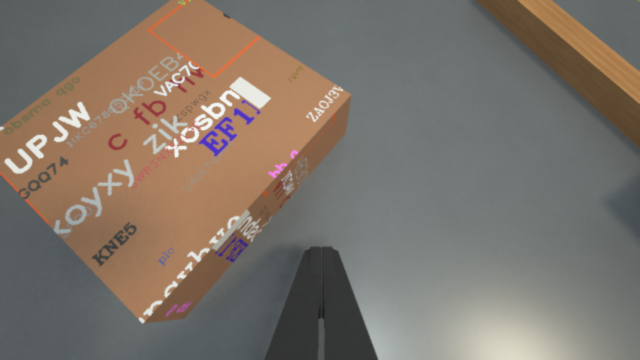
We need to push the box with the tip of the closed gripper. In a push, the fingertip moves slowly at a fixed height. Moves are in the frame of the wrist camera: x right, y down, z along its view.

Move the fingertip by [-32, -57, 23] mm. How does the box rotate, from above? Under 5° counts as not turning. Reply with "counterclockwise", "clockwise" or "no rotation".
counterclockwise
